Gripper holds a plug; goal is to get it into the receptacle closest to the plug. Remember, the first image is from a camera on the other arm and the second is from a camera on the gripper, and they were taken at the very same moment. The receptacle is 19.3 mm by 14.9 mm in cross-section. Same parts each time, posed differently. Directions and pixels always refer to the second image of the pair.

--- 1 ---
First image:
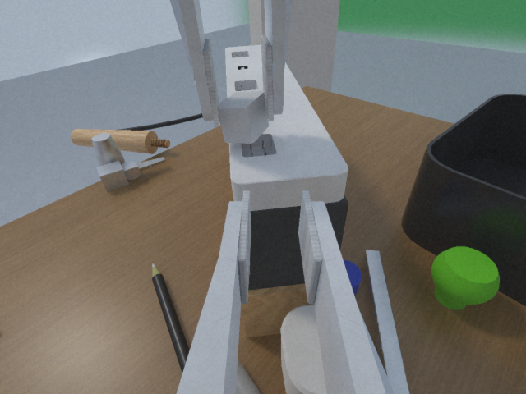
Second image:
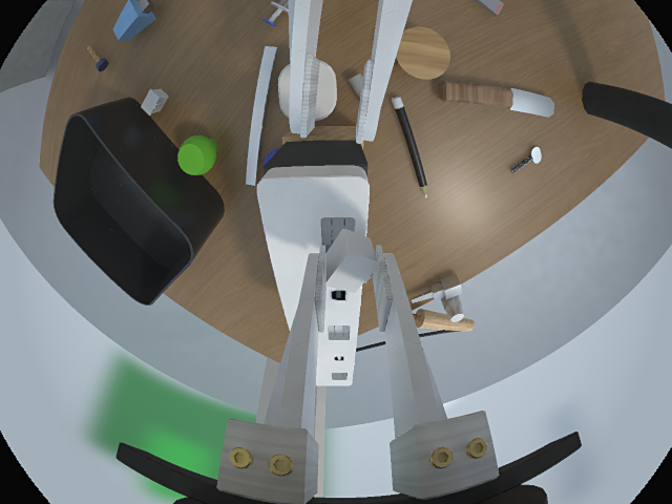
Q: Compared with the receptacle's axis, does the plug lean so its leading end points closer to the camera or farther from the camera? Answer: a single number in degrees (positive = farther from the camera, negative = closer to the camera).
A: -5.0

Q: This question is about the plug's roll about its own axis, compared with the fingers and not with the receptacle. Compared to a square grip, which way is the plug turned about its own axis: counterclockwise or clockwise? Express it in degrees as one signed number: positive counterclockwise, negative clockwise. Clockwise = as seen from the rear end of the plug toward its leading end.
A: -29.2

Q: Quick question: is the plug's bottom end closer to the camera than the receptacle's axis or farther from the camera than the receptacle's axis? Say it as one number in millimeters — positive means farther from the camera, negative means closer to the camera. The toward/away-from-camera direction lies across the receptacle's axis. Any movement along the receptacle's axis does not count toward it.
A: 4.0

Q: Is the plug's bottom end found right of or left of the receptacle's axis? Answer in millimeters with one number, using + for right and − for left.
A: 3.8

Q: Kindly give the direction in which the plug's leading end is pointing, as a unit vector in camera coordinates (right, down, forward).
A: [-0.12, -0.67, 0.73]

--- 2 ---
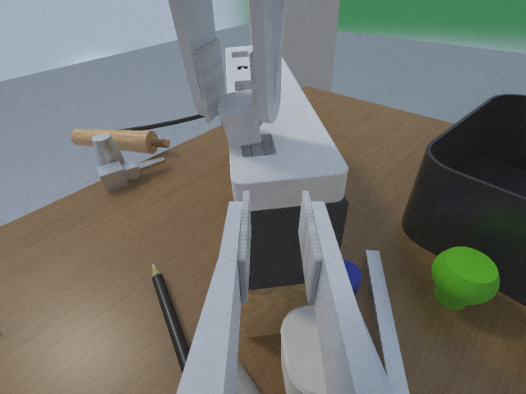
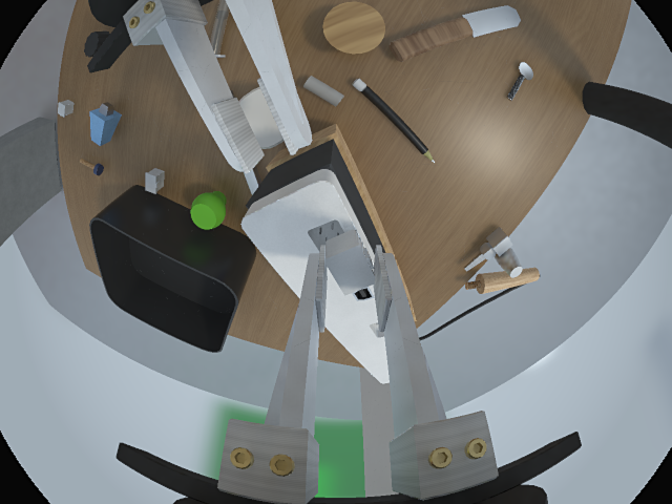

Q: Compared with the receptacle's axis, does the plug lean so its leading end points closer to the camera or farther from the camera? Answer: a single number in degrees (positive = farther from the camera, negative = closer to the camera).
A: 7.4

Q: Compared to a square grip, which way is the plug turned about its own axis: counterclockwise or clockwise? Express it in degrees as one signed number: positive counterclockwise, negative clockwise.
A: 24.4

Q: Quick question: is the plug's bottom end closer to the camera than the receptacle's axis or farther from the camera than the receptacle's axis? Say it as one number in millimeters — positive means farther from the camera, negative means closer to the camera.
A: 3.6

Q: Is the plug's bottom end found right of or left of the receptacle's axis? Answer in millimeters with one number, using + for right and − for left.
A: 7.5

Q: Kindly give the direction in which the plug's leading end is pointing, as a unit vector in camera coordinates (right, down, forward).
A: [-0.07, -0.51, 0.86]

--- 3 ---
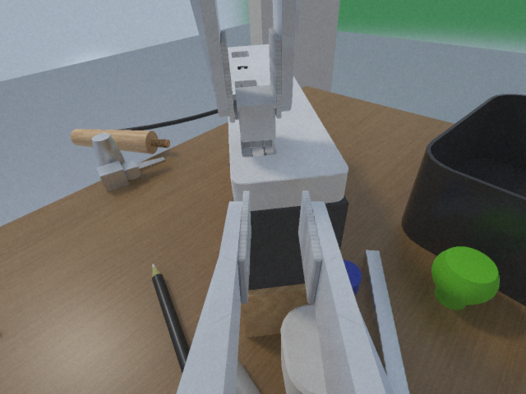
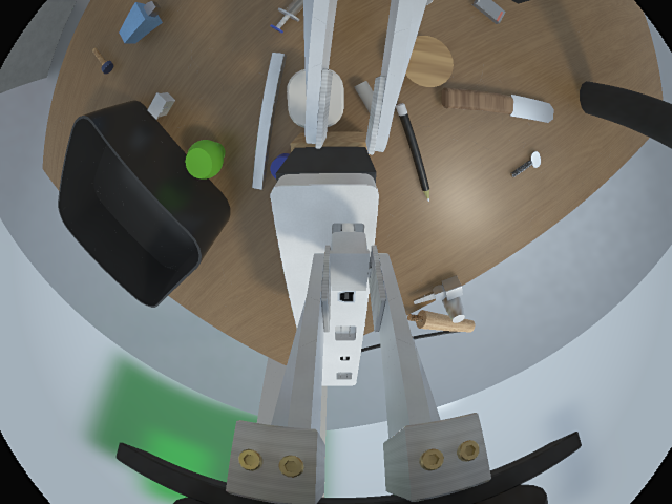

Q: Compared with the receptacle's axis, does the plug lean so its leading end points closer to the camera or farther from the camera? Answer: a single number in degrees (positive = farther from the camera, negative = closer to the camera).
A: 0.0

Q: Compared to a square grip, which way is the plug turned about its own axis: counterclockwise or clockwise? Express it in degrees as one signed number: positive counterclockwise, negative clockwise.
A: 0.0

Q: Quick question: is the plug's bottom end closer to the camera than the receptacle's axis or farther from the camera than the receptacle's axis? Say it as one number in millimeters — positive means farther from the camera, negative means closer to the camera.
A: 0.0

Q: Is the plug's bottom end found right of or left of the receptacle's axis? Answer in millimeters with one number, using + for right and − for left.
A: 0.0

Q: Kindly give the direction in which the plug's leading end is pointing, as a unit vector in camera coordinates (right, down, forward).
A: [0.00, -0.61, 0.79]

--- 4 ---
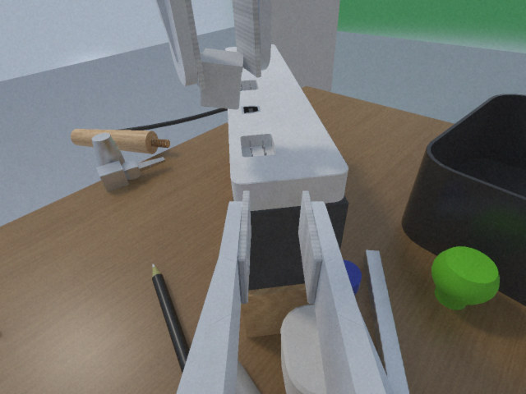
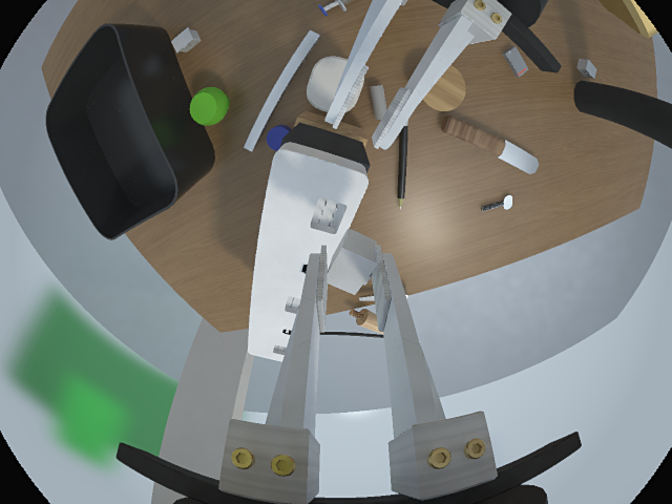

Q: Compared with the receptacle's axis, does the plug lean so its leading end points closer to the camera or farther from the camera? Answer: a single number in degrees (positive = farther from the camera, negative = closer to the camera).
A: 2.4

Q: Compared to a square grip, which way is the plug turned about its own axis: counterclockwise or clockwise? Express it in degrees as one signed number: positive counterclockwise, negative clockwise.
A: -23.5

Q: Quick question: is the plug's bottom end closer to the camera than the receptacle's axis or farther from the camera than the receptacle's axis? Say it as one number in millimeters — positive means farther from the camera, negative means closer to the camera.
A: 3.5

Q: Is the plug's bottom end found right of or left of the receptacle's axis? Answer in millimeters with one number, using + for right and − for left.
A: 12.8

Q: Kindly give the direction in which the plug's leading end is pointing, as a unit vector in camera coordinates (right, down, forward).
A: [0.17, -0.59, 0.79]
